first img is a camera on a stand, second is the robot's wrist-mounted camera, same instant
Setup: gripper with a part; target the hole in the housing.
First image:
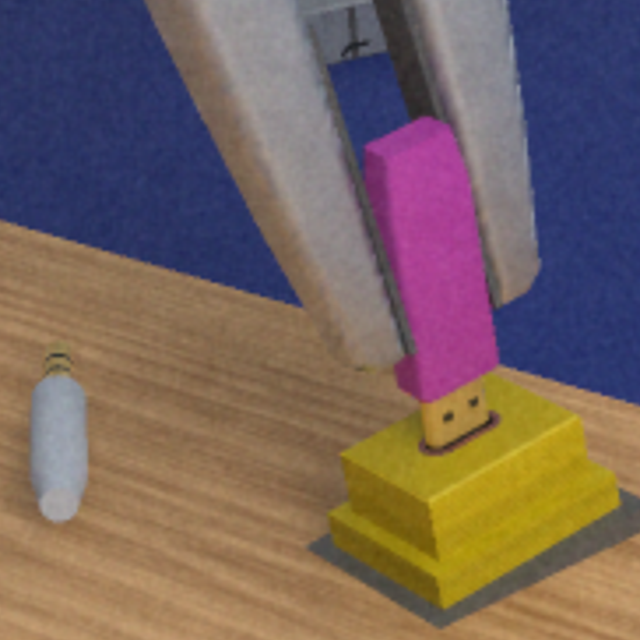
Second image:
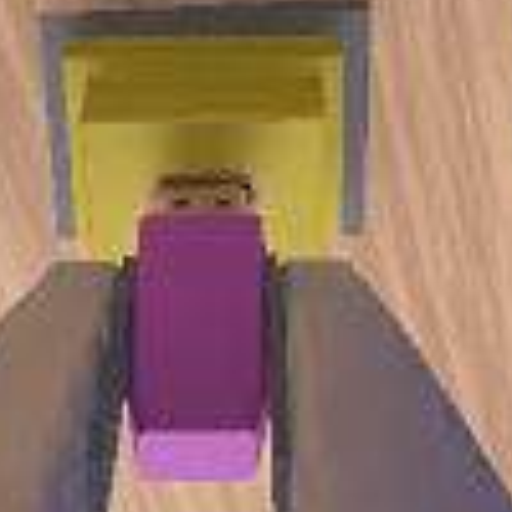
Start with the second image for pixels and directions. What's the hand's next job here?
It's lined up and straight, so guide it straight in.
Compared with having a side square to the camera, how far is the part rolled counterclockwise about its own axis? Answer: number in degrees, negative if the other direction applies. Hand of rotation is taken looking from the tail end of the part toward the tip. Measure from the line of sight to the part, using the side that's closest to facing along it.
2.5
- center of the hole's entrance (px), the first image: (459, 432)
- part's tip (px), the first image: (458, 431)
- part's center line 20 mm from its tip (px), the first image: (431, 274)
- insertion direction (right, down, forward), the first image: [0.17, 0.85, 0.49]
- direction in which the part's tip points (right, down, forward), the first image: [0.17, 0.86, 0.49]
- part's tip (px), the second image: (203, 196)
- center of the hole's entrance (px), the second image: (204, 195)
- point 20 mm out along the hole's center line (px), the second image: (200, 324)
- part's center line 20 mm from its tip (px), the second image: (200, 325)
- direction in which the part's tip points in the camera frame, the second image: [-0.01, -0.54, 0.84]
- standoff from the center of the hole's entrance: 0.2 mm
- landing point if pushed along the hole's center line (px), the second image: (203, 195)
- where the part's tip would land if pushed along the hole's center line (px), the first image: (458, 433)
